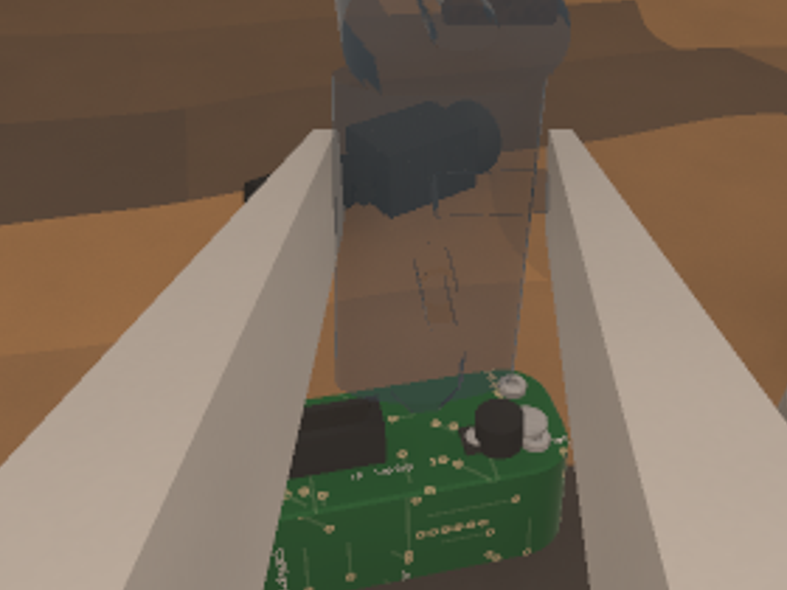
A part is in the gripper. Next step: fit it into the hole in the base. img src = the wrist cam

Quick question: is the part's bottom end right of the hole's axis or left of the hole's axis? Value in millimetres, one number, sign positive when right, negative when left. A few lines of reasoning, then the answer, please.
Tip at [423, 409], hole at [331, 417]
Gap along the axis ≈ 0.3 mm
Pushed straight in, it lands at [423, 410]
Its miss has a component of 92.9 px right
Scale that way ≈ 7.18 px/mm
Offset = 92.9 / 7.18 = 12.9 mm
So: 12.9

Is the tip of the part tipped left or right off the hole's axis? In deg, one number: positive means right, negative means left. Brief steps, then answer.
Tip at [423, 409]
50 mm back along its center line: [440, 80]
If it were straight, that would be at [422, 81]
The difference has a component of 18.5 px right
At about 8.81 px/mm, that's 18.5 / 8.81 = 2.1 mm
Its back end leans asin(2.1 / 50) = 2° that way, so its tip points left
So: -2
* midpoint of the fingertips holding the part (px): [443, 175]
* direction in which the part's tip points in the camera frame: [-0.05, 0.86, 0.50]
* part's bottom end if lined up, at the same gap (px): [331, 416]
